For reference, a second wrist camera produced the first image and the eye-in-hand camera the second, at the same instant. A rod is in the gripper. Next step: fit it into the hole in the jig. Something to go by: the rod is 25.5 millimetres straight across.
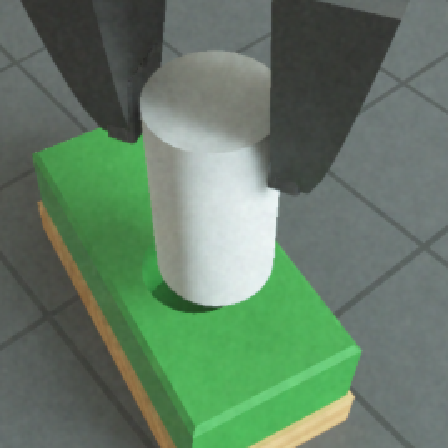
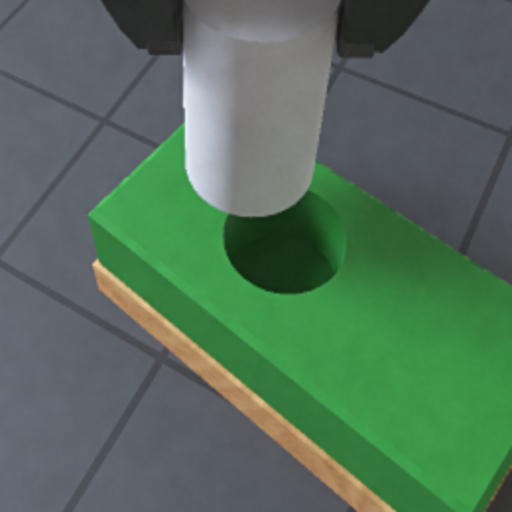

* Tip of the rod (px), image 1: [214, 255]
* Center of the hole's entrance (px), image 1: [193, 267]
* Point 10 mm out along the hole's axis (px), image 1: [194, 243]
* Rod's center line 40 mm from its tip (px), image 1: [212, 132]
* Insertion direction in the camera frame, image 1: [0.07, 0.67, 0.74]
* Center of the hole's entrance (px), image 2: [284, 236]
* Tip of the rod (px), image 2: [249, 162]
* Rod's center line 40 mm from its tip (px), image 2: [258, 21]
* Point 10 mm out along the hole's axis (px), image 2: [286, 211]
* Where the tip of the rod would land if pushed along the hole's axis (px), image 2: [248, 209]
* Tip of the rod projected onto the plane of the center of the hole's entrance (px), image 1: [212, 298]
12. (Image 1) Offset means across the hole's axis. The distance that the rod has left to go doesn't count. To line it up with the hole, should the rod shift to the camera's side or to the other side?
the other side
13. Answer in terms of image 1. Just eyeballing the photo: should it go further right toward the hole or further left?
It should go further left.
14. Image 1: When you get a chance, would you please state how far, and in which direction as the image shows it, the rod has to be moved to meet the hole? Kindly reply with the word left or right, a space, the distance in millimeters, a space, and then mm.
left 4.7 mm
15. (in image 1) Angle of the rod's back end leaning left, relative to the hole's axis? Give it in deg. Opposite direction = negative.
2
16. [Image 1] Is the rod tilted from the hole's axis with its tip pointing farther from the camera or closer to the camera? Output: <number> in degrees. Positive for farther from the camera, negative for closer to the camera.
1
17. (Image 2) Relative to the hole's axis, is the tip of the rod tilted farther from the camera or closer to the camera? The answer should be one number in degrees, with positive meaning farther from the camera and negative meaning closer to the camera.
-1
